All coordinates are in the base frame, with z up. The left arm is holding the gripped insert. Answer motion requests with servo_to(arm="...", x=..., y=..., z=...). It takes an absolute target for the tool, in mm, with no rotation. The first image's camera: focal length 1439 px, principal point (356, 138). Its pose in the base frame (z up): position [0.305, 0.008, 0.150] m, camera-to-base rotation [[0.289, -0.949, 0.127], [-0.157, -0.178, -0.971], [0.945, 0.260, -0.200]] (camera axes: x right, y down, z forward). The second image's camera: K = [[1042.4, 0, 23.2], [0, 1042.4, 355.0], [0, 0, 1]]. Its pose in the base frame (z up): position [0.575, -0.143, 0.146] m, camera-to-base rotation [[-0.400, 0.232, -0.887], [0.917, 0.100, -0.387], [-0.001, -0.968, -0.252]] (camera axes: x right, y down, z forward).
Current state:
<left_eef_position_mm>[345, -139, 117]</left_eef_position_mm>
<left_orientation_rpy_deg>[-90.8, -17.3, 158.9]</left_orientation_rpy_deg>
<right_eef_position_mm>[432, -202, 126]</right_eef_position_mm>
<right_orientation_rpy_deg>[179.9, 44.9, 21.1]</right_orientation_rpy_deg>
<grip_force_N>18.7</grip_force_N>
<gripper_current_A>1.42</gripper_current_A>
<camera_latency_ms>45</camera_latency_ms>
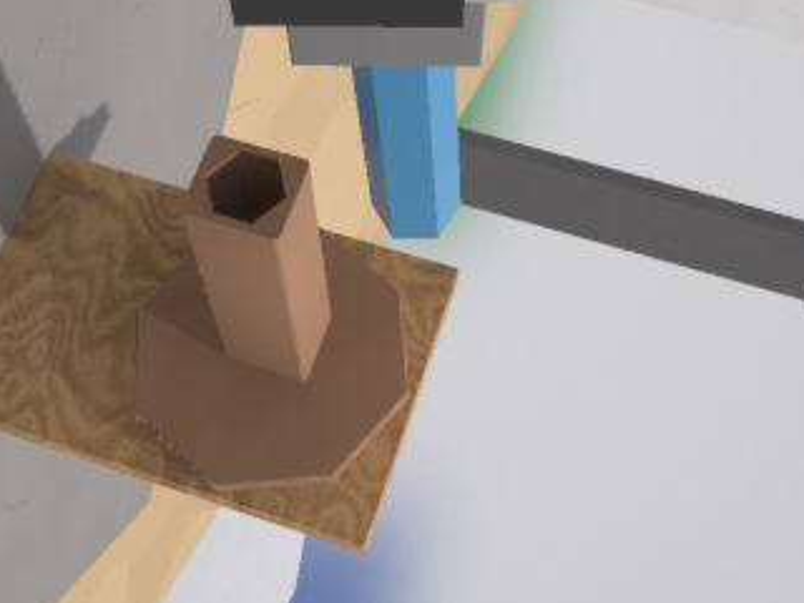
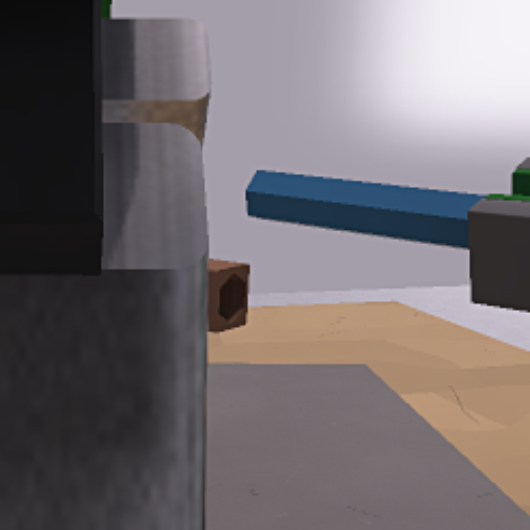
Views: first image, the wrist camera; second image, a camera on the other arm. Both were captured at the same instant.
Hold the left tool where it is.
servo_to(arm="left", x=345, y=-139, z=117)

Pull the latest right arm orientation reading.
[179.9, 44.9, 21.1]

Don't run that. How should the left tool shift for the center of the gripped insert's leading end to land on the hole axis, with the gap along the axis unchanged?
servo_to(arm="left", x=344, y=-139, z=91)
